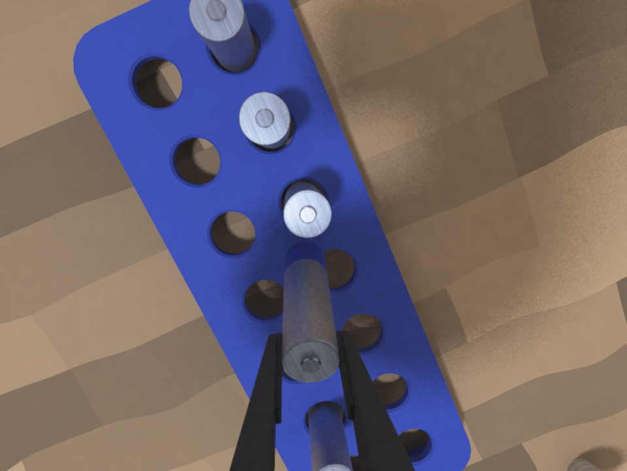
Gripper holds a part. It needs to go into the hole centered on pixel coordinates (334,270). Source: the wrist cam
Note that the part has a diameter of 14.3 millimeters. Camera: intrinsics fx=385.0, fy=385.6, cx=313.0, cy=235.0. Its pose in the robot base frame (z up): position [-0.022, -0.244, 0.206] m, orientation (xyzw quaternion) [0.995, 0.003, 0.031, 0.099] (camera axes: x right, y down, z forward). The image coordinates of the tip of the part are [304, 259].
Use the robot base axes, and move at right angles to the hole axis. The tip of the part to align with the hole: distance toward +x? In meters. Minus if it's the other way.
0.0121

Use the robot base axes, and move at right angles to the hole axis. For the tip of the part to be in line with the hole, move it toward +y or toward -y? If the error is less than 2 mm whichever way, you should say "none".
-y

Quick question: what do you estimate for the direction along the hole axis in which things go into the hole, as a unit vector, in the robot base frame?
[0.00, 0.00, -1.00]

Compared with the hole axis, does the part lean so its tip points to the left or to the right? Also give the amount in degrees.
Right, 5°

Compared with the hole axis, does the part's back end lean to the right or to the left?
Left

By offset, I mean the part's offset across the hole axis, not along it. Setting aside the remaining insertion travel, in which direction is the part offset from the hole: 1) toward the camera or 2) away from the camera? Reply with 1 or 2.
1

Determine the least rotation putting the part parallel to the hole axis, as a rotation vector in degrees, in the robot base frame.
[-15, 0, 0]

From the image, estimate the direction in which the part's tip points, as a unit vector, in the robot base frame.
[0.01, 0.26, -0.97]

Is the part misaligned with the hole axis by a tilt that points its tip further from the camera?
No

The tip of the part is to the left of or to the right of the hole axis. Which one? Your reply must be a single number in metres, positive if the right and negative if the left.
-0.0094

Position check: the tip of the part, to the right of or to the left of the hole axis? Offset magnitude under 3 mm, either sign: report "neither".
Left
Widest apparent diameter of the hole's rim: 43 px
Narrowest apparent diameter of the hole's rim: 41 px
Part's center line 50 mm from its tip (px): [310, 362]
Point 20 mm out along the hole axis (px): [341, 287]
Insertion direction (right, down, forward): [-0.06, -0.20, 0.98]
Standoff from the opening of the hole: 0.0104 m
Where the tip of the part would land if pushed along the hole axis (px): [303, 252]
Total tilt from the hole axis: 15°
